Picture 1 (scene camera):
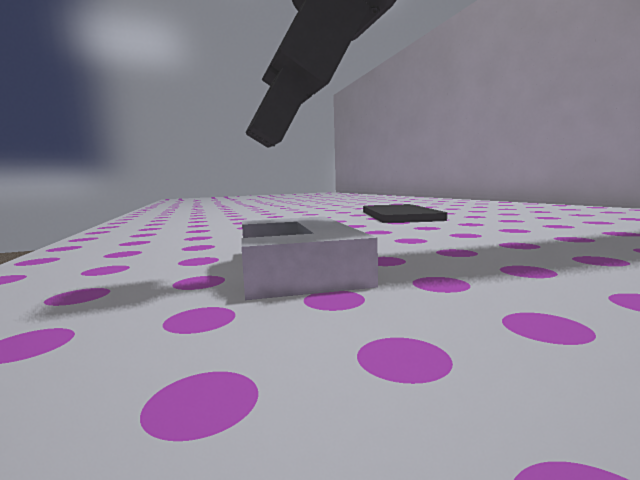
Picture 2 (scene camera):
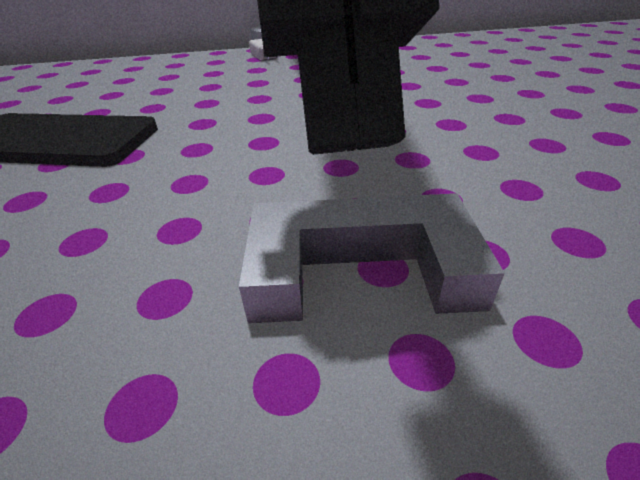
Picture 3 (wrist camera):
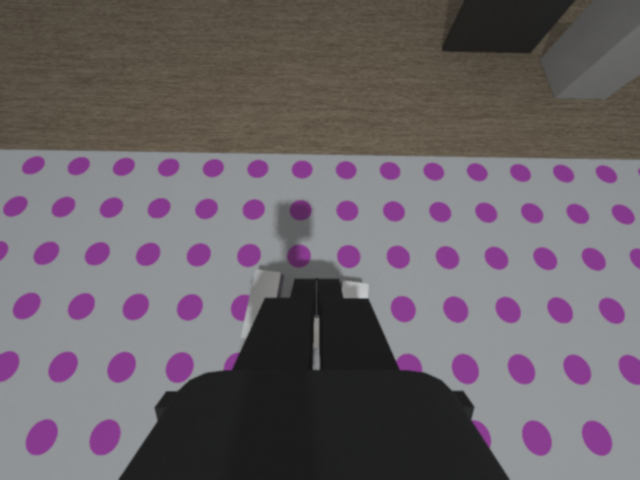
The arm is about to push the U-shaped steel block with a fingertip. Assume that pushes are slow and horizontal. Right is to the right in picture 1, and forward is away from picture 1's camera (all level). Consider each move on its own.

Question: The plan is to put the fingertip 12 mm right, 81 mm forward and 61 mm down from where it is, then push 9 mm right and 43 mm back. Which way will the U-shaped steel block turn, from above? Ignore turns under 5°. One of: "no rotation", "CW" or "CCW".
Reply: no rotation

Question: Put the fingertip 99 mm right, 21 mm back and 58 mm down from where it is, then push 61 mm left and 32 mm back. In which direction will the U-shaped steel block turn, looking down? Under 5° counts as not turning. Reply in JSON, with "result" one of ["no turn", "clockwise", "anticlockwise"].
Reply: {"result": "clockwise"}

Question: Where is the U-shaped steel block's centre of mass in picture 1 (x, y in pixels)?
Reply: [305, 246]
